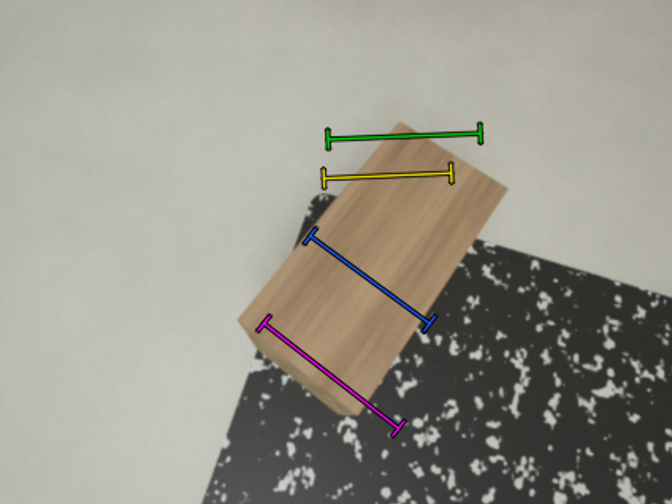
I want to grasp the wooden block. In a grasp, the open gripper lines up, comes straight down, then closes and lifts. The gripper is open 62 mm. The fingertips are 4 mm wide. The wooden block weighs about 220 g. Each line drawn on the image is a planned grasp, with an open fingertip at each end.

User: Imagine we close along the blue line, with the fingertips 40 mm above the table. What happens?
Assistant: It's held firmly, and lifts cleanly.
